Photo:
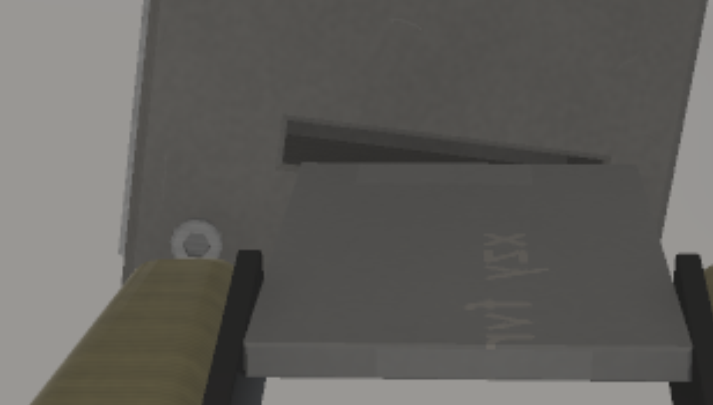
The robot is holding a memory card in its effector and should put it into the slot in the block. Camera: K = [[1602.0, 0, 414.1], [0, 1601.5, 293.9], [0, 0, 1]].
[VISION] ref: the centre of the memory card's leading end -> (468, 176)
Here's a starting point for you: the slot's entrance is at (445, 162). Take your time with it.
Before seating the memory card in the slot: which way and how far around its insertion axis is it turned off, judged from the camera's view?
counterclockwise 8.8°
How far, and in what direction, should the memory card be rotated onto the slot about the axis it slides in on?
8.8 degrees clockwise
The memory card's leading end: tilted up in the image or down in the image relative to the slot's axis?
Up
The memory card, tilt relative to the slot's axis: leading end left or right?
Right
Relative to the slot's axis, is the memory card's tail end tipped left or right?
Left
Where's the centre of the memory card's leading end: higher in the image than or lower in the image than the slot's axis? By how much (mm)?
Higher, 1.3 mm
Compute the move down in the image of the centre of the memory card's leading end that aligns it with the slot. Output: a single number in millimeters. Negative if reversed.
1.3
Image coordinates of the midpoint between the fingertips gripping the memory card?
(467, 306)
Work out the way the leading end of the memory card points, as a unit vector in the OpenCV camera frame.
[0.03, -0.38, 0.92]
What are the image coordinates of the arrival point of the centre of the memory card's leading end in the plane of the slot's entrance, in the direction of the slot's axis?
(449, 146)
